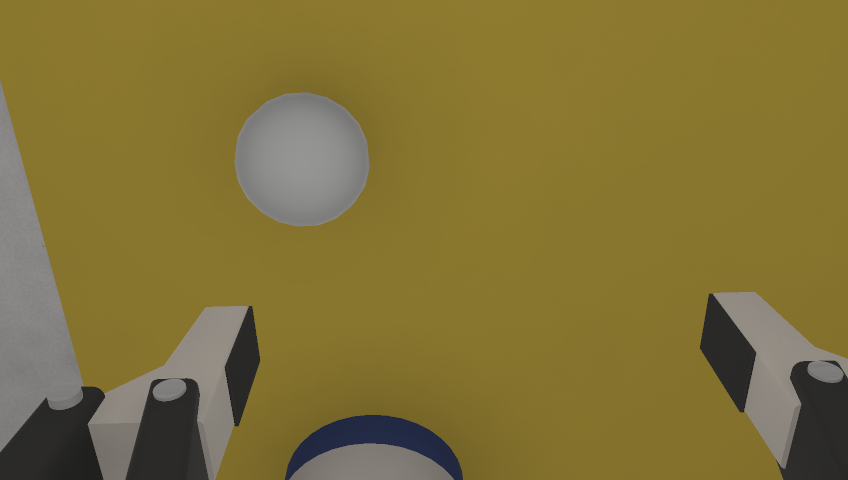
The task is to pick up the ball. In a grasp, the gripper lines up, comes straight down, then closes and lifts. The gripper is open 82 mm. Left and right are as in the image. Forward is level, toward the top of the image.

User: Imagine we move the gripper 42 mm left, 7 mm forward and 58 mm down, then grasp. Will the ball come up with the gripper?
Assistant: No.

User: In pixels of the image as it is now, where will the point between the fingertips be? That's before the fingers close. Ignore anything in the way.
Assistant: (296, 180)

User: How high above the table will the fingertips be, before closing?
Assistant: 36 mm
